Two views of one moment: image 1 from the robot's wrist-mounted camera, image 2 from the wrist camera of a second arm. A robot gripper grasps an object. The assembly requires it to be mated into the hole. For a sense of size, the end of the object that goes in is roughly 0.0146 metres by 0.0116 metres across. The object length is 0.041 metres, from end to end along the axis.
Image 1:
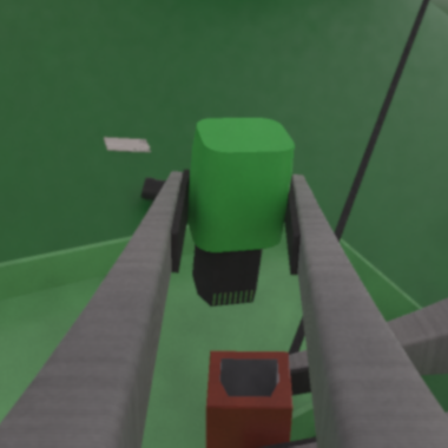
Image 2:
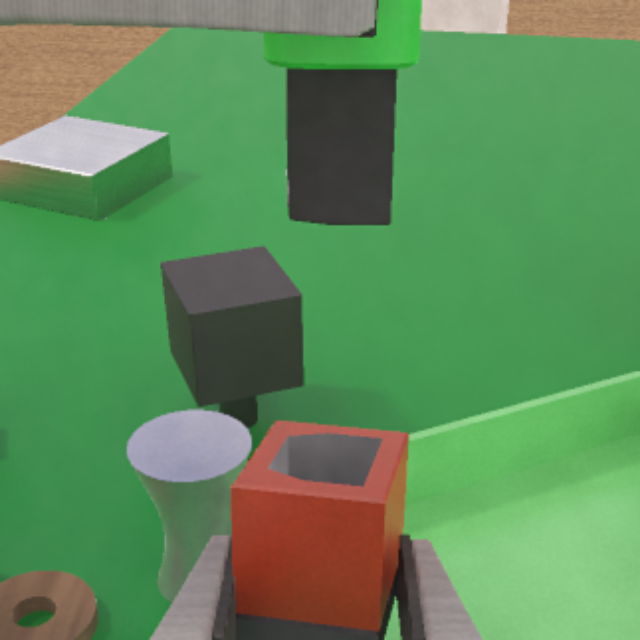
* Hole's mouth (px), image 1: [249, 377]
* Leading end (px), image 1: [226, 288]
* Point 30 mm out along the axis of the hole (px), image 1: [253, 287]
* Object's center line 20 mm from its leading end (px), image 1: [234, 219]
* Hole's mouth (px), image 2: [325, 456]
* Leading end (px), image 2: [336, 209]
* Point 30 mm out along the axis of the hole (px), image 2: [330, 218]
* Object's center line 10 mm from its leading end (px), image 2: [337, 123]
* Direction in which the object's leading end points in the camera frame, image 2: [-0.02, 0.87, 0.49]
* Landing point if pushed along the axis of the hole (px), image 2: [331, 436]
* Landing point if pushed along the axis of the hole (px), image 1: [224, 378]

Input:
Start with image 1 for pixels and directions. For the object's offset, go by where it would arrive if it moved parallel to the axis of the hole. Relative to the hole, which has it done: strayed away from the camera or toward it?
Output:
toward

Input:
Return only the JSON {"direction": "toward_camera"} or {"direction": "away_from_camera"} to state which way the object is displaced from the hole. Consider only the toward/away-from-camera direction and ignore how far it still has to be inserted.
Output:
{"direction": "toward_camera"}

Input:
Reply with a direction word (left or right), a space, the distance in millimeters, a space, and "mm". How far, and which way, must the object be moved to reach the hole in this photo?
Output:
right 7 mm

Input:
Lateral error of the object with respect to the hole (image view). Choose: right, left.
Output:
Left

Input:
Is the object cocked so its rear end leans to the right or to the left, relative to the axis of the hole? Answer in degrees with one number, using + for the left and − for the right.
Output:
-4

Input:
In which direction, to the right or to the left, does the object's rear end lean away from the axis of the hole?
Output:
Right

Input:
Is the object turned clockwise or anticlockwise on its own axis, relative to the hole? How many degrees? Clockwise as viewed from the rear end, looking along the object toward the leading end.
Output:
15° anticlockwise
